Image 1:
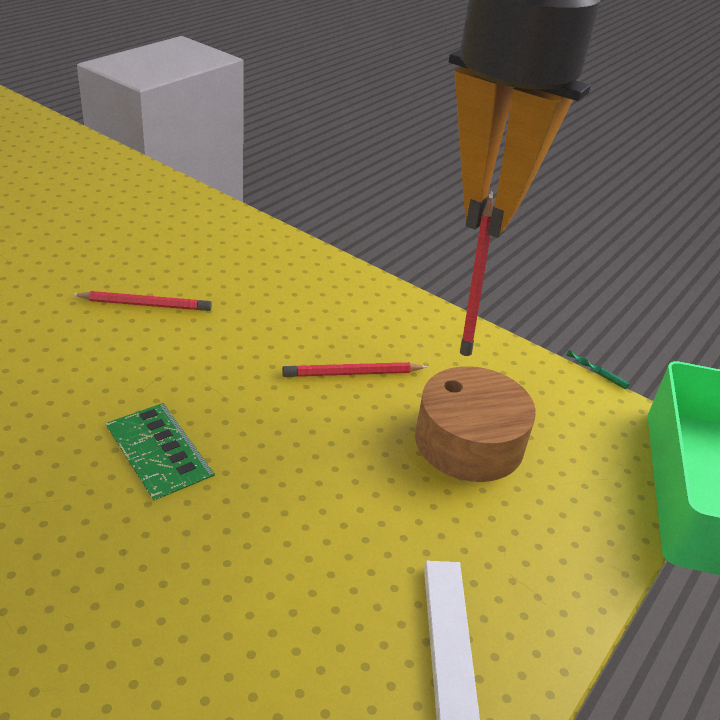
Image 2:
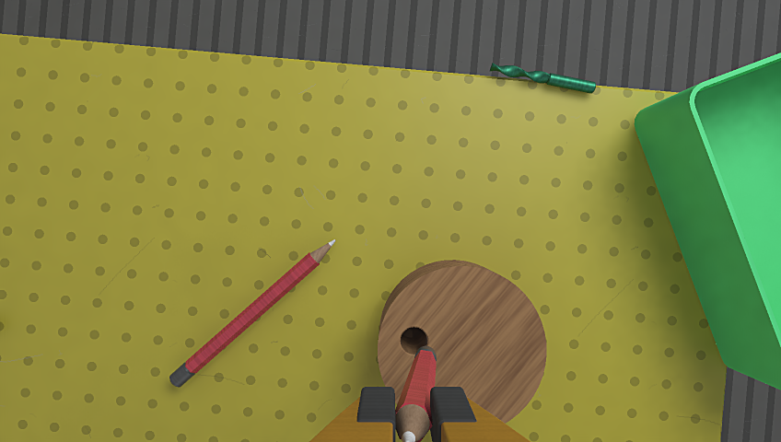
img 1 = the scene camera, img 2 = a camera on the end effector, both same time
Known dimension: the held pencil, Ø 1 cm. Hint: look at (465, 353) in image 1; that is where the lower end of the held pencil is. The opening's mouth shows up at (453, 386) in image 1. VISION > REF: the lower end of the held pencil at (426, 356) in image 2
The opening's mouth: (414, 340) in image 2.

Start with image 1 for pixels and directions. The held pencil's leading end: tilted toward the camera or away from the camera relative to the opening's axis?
toward
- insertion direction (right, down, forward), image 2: [0.00, 0.00, 1.00]
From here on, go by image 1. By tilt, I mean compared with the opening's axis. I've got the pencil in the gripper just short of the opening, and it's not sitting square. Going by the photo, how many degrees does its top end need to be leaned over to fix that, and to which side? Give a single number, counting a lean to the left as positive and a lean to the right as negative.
-3°
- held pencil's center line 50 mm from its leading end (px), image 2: (422, 374)
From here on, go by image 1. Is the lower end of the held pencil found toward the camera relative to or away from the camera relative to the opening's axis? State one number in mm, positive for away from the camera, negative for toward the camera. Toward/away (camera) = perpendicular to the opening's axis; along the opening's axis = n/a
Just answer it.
-0.1
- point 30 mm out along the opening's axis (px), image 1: (459, 358)
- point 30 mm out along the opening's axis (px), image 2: (416, 355)
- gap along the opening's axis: 35.6 mm
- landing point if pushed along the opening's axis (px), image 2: (421, 338)
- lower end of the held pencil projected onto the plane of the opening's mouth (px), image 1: (458, 387)
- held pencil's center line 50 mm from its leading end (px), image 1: (474, 297)
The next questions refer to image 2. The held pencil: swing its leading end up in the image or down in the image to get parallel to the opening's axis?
up
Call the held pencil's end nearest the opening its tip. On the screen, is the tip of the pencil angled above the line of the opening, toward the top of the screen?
No
